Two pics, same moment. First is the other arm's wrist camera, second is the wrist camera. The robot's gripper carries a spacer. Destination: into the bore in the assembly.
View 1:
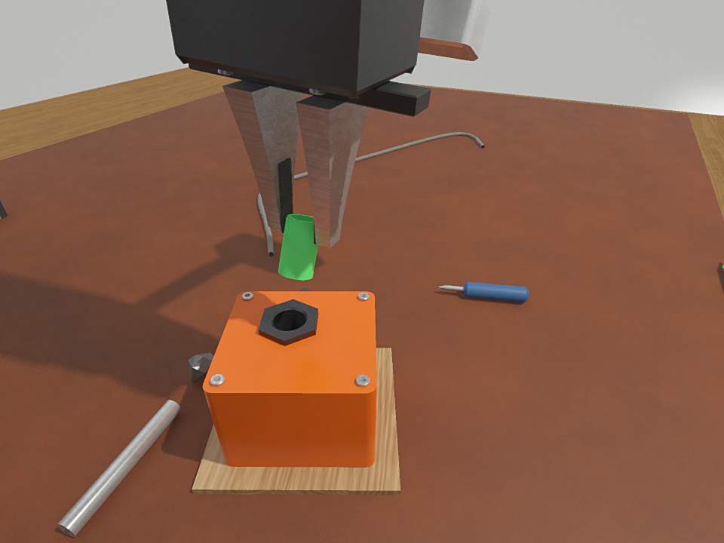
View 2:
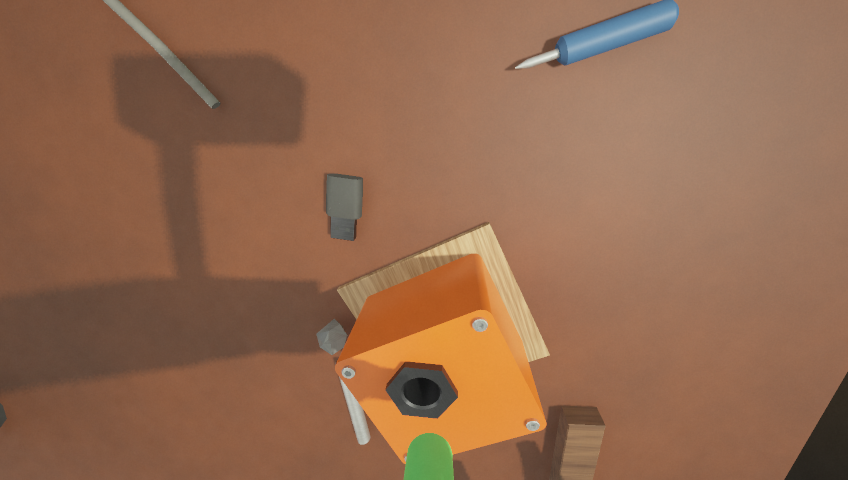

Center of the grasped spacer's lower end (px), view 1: (295, 273)
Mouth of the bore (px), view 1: (289, 318)
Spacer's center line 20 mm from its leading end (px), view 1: (303, 227)
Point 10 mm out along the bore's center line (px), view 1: (286, 301)
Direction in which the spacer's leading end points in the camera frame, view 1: [-0.20, 0.94, 0.28]
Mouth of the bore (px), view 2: (421, 393)
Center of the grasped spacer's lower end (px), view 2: (429, 455)
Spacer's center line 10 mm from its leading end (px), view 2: (428, 479)
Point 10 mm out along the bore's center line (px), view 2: (418, 416)
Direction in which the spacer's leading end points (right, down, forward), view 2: [0.03, 0.00, 1.00]
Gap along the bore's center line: 25.3 mm
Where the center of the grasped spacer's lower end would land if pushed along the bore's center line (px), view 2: (434, 391)
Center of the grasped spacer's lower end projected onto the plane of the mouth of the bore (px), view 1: (300, 319)
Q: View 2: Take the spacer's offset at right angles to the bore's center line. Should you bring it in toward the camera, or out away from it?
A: Out away from it
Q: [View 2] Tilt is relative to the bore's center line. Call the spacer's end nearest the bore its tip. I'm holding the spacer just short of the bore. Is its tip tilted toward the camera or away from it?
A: Away from the camera.
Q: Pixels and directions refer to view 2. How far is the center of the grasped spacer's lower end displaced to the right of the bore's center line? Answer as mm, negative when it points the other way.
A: 5.0
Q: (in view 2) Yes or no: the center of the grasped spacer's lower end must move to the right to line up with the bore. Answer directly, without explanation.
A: No
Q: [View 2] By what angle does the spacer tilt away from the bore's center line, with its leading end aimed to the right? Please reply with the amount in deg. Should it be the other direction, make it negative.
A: -0.8
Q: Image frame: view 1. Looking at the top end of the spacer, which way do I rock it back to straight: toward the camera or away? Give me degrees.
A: Toward the camera, 15.3°
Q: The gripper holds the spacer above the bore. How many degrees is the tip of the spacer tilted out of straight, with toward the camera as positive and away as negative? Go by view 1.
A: +15.3°
